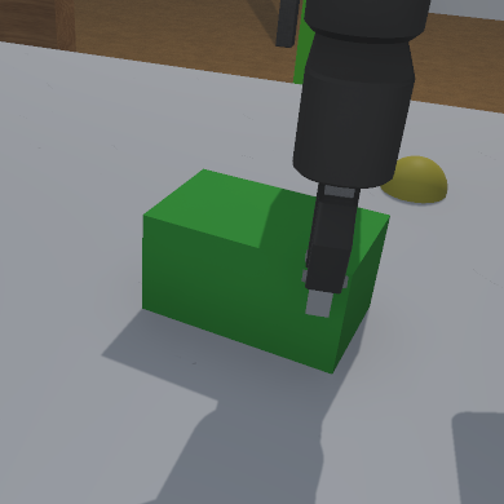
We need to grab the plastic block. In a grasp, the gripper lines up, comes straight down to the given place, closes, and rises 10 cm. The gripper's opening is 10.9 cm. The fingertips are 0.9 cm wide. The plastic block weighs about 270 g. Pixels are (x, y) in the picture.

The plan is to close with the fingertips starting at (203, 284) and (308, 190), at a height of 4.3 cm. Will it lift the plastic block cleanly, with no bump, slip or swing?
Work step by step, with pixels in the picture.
Way in: clear.
The fingers overlap it by 0.9 cm from their tips.
Width at the pads: 6.0 cm
Once gripped, the pads press on it head-on.
Weight: about 270 g
Center of mass: (262, 263), 0.2 cm horizontally from the middle of where it's gripped
The pads can hold that.
Answer: Yes.
